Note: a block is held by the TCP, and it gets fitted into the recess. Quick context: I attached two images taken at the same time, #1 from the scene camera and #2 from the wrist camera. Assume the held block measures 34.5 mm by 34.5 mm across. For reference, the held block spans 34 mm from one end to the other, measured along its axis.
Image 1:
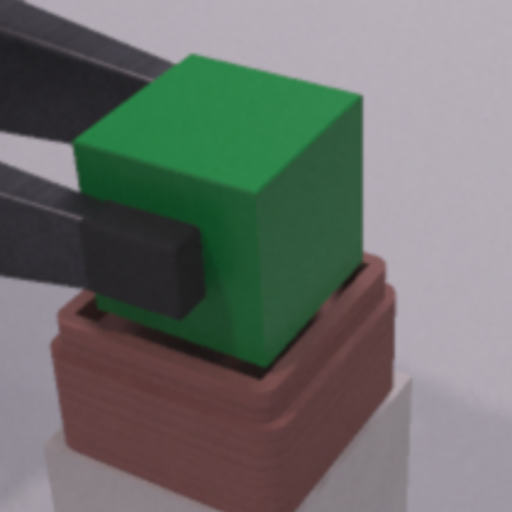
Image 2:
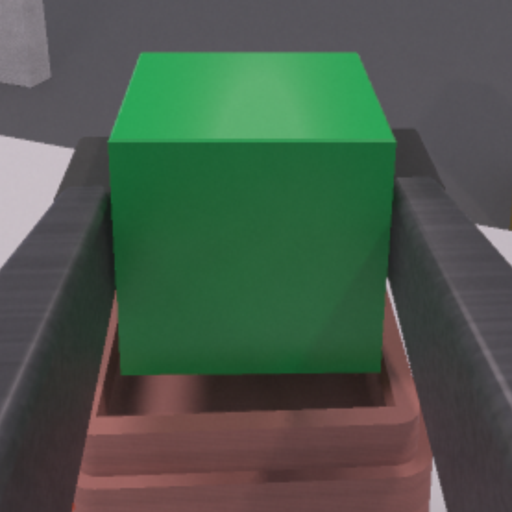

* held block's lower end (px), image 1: (233, 284)
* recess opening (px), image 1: (225, 288)
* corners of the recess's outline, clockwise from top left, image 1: (73, 314), (195, 211), (370, 264), (261, 380)
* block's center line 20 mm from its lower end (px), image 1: (225, 190)
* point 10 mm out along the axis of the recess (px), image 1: (222, 242)
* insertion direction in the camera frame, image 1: [0.02, 0.81, 0.58]
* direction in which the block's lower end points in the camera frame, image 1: [0.04, 0.80, 0.60]
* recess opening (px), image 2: (245, 321)
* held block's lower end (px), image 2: (249, 300)
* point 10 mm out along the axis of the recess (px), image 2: (243, 263)
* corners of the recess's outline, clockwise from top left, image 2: (131, 256), (357, 249), (396, 406), (95, 417)
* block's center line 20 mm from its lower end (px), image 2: (250, 182)
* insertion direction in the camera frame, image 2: [0.02, 0.94, 0.34]
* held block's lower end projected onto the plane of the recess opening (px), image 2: (250, 311)
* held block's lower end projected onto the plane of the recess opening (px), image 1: (233, 294)
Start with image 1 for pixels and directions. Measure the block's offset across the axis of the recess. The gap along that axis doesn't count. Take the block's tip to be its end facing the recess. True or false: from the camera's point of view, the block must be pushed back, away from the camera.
True
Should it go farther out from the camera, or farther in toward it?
Farther out from the camera, 1.9 mm.
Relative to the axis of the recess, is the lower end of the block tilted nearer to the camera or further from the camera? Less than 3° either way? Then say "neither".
neither
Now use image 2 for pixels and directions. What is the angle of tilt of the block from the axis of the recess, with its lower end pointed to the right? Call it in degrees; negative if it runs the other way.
-2
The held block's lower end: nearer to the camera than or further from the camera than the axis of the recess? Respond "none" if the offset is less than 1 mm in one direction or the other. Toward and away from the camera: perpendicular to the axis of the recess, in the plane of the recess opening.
further
